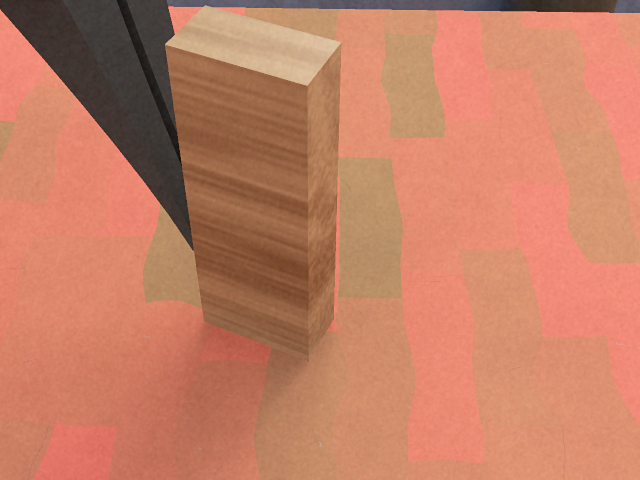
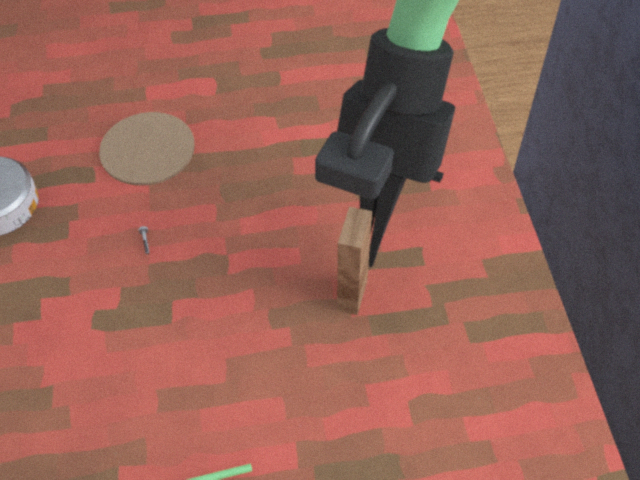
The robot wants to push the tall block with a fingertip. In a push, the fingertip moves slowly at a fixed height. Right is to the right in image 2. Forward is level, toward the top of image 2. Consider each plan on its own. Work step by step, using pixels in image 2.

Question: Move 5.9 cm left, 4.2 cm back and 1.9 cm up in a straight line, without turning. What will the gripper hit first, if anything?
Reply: Path of the gripper's tip: [364, 264] to [302, 291]
Height above the table: 2.4 cm to 4.3 cm
After 0.1 cm, a finger hits the tall block at [368, 267].
Answer: The tall block

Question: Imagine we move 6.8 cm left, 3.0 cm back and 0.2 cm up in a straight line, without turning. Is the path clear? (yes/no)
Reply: Path of the gripper's tip: [364, 264] to [293, 290]
Height above the table: 2.4 cm to 2.6 cm
After 0.1 cm, a finger hits the tall block at [368, 267].
Answer: no

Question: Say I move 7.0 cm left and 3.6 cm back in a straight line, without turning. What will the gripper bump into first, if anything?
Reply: Path of the gripper's tip: [364, 264] to [291, 296]
Height above the table: 2.4 cm to 2.4 cm
After 0.1 cm, a finger hits the tall block at [368, 267].
Answer: The tall block

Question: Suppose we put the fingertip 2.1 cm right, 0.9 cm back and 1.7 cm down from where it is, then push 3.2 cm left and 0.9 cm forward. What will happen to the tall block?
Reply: Center of mass: [353, 263]
Path: [386, 281] to [353, 274]
Looking along the push, its line passes 2.0 cm right of the center of mass.
Pushing on the right turns it counterclockwise.
Answer: It slides, and turns counterclockwise by about 40° (seen from above).
